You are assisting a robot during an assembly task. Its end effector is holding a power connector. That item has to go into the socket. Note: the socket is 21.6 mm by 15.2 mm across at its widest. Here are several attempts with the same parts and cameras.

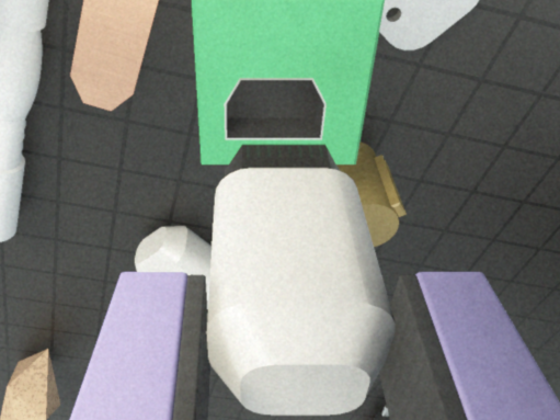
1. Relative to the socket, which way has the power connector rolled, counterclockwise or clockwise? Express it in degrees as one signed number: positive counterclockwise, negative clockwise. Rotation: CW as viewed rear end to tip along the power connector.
0.0
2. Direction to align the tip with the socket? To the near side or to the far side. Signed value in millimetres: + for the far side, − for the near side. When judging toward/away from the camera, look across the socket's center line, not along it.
0
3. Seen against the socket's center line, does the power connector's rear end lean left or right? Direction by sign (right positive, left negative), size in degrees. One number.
0.0
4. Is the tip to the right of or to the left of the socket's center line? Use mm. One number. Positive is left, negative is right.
0
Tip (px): (281, 175)

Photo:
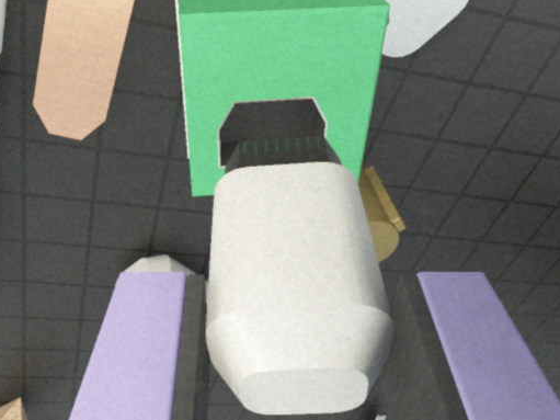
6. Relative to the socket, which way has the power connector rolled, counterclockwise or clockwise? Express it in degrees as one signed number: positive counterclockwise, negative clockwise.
+5.5
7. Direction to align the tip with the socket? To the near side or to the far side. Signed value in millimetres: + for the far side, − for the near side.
0
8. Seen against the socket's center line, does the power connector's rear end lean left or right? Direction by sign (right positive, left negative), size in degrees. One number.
-7.4
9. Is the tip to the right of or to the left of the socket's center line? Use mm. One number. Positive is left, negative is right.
0
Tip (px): (282, 168)

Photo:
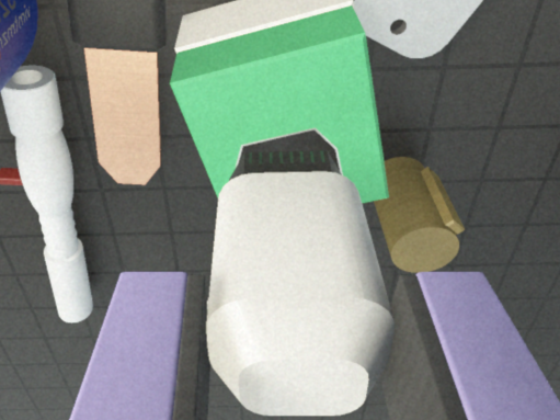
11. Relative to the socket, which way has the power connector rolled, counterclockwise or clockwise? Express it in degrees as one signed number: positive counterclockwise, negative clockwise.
-13.3
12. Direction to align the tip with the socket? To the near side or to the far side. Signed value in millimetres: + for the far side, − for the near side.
+6
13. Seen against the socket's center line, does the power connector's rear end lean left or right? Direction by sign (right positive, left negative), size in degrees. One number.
-0.9
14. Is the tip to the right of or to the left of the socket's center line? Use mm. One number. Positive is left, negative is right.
+1
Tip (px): (285, 183)

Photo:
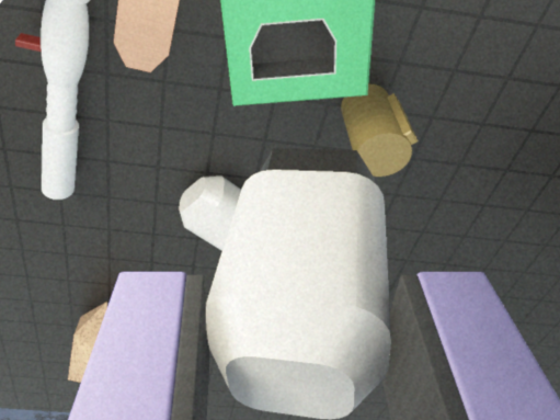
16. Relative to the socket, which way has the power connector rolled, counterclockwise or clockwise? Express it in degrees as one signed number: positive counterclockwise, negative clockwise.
+1.4
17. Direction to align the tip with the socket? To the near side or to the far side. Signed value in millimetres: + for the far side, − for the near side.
-2
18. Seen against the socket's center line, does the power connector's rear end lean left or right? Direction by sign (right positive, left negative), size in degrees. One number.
-10.5
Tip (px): (315, 180)

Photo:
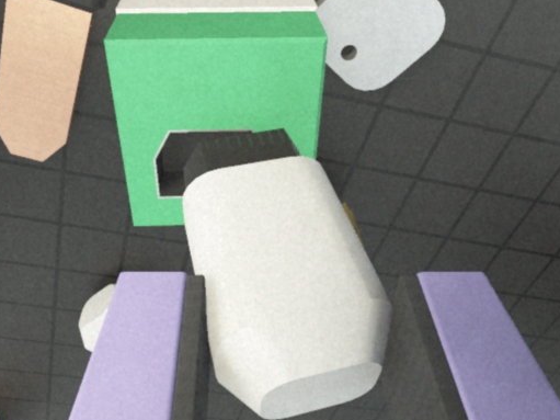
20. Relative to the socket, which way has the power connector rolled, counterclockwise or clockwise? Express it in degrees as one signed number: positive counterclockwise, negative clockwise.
+1.1
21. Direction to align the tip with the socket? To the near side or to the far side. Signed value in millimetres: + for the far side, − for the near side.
+4
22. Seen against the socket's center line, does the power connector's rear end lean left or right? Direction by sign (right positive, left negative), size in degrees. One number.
+11.7
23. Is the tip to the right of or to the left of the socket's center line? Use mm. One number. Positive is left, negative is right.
-5
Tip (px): (241, 163)

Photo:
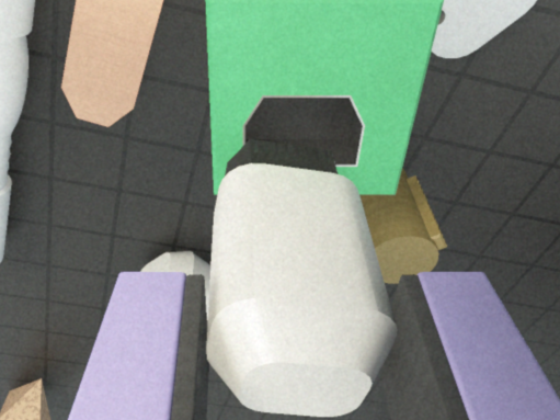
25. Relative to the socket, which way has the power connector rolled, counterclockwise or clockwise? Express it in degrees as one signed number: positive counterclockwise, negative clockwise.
-9.7
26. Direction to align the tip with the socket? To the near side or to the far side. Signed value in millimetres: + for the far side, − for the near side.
-5
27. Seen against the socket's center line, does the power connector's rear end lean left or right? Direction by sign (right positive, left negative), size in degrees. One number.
0.0
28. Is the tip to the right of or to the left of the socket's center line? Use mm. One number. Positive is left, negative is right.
+5
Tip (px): (281, 175)
